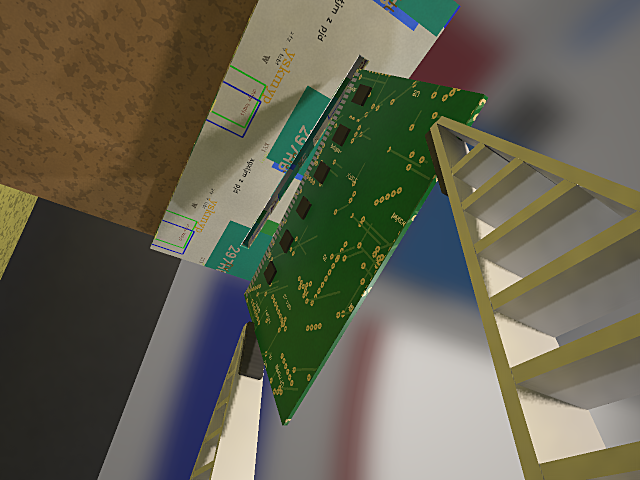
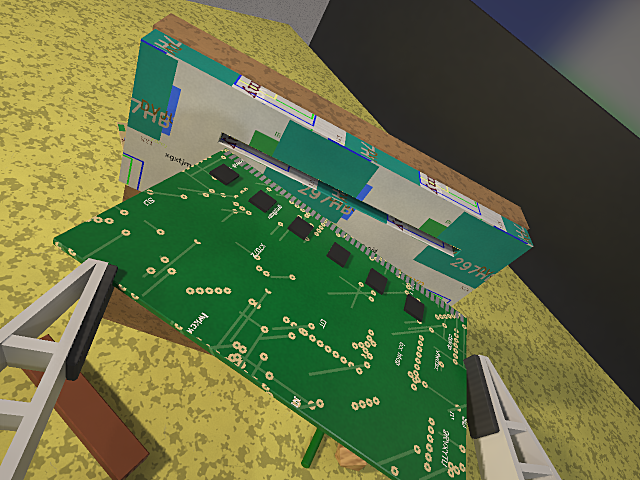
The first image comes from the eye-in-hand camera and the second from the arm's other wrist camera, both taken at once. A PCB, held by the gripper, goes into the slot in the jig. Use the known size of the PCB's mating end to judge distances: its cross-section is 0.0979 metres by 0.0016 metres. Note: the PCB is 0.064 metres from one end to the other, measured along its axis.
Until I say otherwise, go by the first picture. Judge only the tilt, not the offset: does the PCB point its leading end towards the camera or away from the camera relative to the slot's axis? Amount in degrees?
11° away
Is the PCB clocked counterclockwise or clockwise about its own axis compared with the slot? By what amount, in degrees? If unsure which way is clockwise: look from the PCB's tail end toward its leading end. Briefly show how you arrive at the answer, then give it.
Across its leading end, its midline runs from [248, 290] to [355, 76]
Matched to the slot, that would run from [248, 290] to [355, 76]
So it's rolled about 0°
Answer: 0°
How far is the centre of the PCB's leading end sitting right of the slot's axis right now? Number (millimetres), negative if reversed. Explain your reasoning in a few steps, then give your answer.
Leading end at [296, 192], slot at [294, 168]
Gap along the axis ≈ 18.6 mm
Pushed straight in, it lands at [294, 167]
Its miss has a component of 0.2 px right
Scale that way ≈ 2.38 px/mm
Offset = 0.2 / 2.38 = 0.1 mm
Answer: 0.1
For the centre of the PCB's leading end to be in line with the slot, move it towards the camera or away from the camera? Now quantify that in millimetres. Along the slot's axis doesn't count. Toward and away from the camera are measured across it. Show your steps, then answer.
The first picture: leading end at [296, 192], slot at [294, 168]
The second picture: leading end at [345, 234], slot at [349, 200]
Let g be the gap along the axis, d the offset away from the first picture's camera, and s the offset to the right in the first picture
s ≈ 0.1 mm
In the first picture it looks 9.3 mm out along the axis: 0.51 g + 0.86 d = 9.3
In the second picture it looks 11.3 mm out along the axis: 0.61 g - 0.1 d - 0.79 s = 11.3
Solving: g = 18.6 mm, d = -0.2 mm
Answer: 0.2 mm away
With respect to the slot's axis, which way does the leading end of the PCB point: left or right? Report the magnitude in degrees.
15° left
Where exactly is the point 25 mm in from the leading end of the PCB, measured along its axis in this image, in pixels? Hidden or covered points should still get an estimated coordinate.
[318, 219]
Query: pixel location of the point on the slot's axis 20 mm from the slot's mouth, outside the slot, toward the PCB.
[296, 195]
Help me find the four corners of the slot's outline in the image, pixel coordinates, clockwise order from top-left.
[358, 56], [367, 62], [248, 247], [241, 245]
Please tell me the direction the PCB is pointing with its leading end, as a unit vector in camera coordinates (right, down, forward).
[-0.33, -0.46, 0.83]
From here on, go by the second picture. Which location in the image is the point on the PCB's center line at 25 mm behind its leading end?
[322, 275]
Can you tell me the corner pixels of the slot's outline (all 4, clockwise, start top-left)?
[223, 133], [459, 250], [452, 255], [220, 142]
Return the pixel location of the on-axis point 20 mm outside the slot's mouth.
[345, 237]
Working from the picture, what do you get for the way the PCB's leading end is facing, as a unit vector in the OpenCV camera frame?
[0.32, -0.47, 0.82]
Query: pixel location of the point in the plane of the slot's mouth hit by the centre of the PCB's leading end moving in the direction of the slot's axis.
[348, 200]
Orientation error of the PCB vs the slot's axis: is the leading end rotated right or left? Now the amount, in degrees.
13° right
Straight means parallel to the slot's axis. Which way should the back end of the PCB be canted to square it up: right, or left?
It should be canted right.
